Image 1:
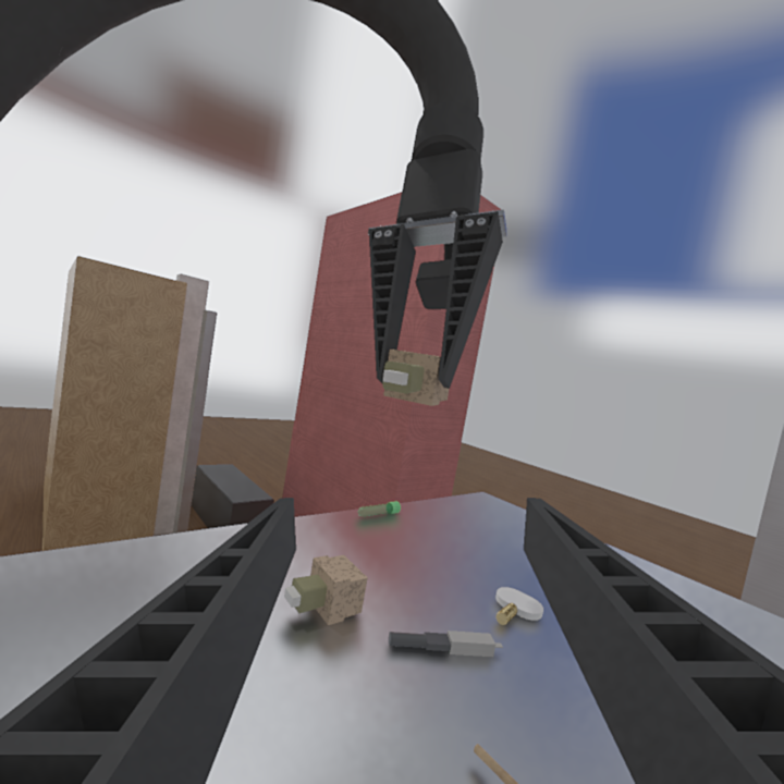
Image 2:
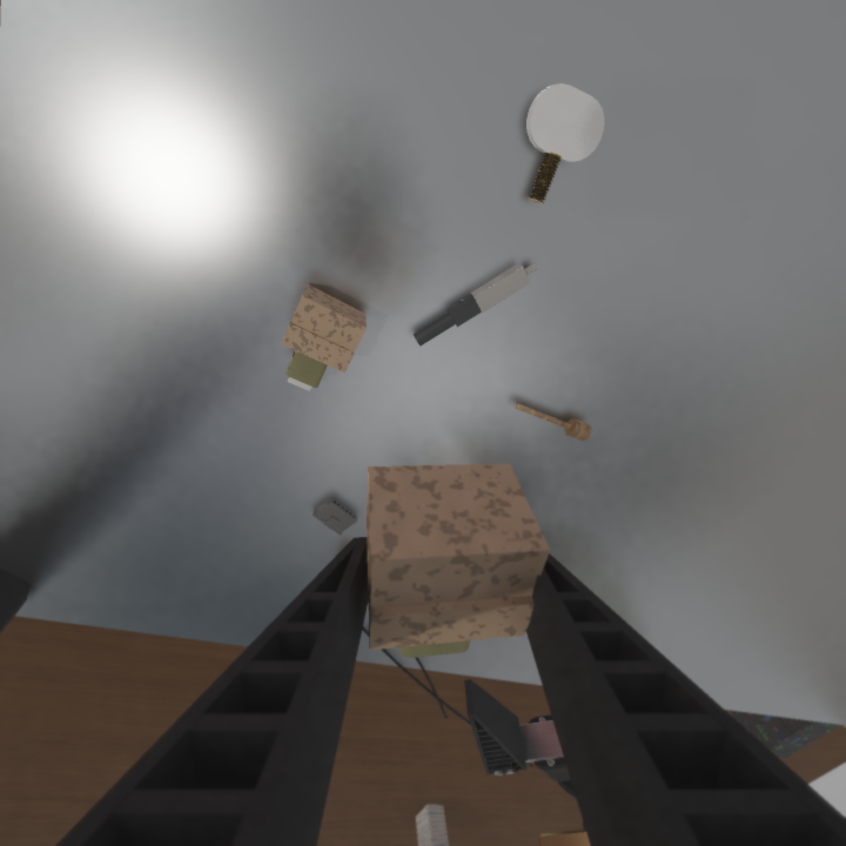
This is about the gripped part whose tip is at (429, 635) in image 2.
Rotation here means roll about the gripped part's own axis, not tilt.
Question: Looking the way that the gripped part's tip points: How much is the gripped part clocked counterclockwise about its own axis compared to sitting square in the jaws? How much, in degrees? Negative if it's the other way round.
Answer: 8
